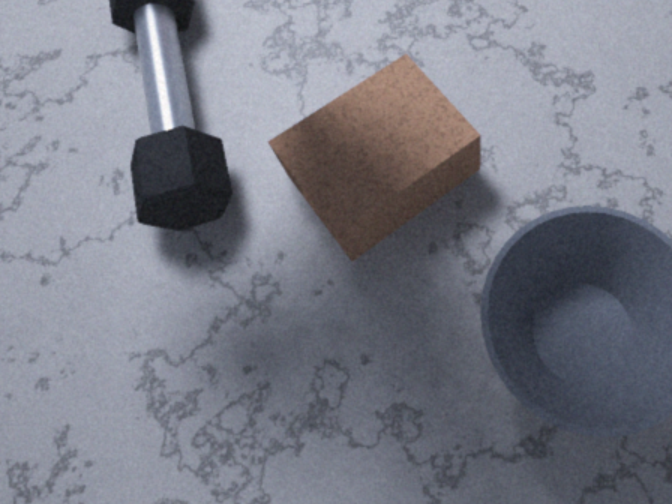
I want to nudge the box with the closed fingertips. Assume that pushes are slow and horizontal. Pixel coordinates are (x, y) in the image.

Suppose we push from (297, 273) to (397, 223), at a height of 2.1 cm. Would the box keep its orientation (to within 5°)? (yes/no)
no
